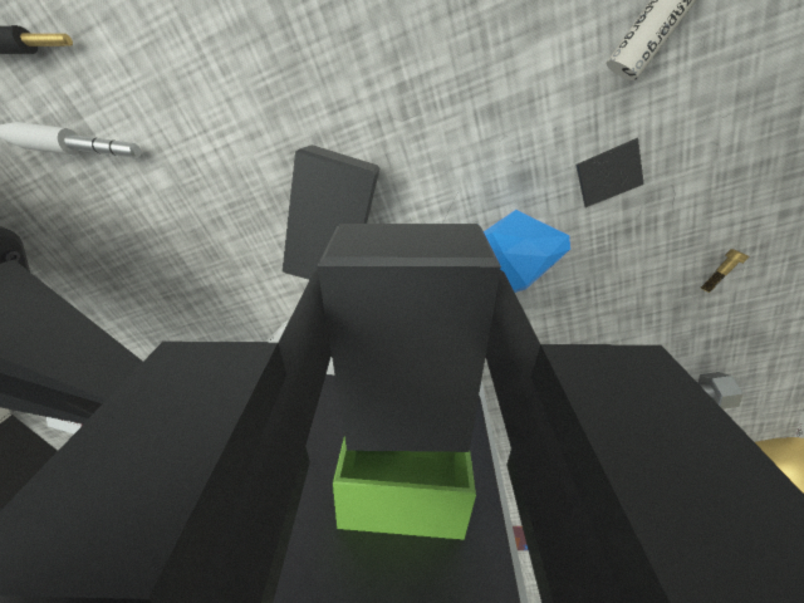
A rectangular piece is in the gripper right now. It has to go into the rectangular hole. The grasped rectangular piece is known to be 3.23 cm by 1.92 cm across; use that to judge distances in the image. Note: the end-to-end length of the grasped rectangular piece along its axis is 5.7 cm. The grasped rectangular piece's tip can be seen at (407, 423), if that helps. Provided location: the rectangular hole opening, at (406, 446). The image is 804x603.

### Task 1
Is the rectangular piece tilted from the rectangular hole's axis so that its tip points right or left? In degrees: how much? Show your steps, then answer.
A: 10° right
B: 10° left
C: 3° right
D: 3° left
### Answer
Tip at (407, 423)
50 mm back along its center line: (408, 269)
If it were straight, that would be at (420, 264)
The difference has a component of 11.1 px left
At about 4.73 px/mm, that's 11.1 / 4.73 = 2.3 mm
Its rear end leans asin(2.3 / 50) = 3° that way, so its tip points right
=> C
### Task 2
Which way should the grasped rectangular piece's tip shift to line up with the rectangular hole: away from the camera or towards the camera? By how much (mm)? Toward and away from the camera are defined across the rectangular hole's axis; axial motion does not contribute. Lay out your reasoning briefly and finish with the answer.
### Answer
Tip at (407, 423), rectangular hole at (406, 446)
Gap along the axis ≈ 12.7 mm
Pushed straight in, it lands at (405, 451)
Its miss has a component of 5.1 px towards the camera
Scale that way ≈ 2.83 px/mm
Offset = 5.1 / 2.83 = 1.8 mm
=> Away, 1.8 mm
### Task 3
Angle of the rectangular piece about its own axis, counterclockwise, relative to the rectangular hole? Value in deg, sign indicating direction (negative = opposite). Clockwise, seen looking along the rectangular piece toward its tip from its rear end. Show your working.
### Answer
Across its tip, its midline runs from (356, 422) to (459, 423)
Matched to the rectangular hole, that would run from (356, 420) to (459, 425)
So it's rolled about 2° counterclockwise
=> 2
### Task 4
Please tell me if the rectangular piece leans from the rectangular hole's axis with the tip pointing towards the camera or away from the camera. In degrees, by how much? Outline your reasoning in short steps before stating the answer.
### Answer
If it were straight, the rectangular piece would be seen about 40° from end-on
It's seen about 37° from end-on
Its rear end leans 40 - 37 = 3° towards the camera, so its tip points away from the camera
=> Away, 3°
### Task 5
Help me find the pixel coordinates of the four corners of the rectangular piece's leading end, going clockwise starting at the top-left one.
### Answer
(360, 399), (456, 400), (463, 450), (352, 449)
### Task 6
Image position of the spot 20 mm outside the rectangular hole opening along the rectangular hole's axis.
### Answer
(409, 400)
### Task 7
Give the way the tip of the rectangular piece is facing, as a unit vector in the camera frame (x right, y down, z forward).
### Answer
[0.01, 0.84, 0.54]
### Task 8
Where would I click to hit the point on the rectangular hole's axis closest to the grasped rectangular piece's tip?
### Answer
(408, 418)
